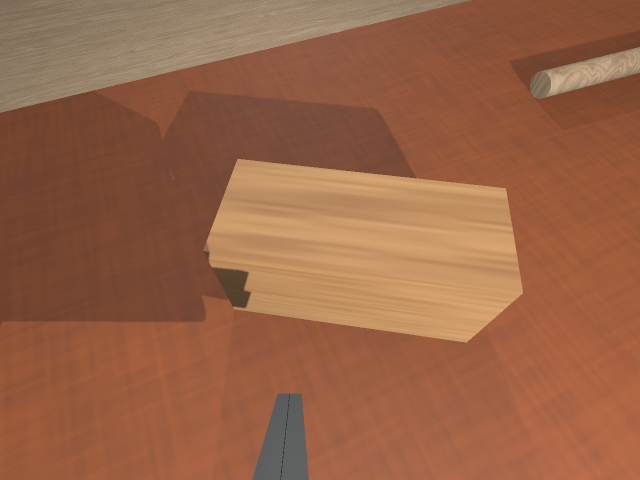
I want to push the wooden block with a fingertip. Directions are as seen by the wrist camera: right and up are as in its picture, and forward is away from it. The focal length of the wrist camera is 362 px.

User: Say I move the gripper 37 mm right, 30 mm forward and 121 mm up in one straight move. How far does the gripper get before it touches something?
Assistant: About 52 mm
